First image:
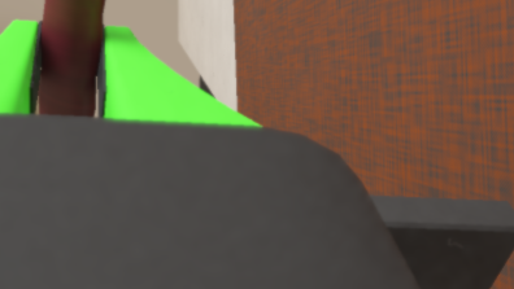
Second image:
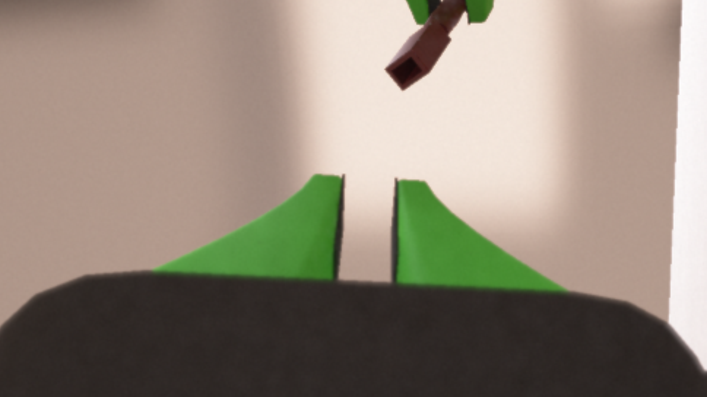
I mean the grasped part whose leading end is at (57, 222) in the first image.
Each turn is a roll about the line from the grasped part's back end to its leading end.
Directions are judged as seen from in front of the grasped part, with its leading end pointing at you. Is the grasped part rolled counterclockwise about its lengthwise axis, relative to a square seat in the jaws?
yes
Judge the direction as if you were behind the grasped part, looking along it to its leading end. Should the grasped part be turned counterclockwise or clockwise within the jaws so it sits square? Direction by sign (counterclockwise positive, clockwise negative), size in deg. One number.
32
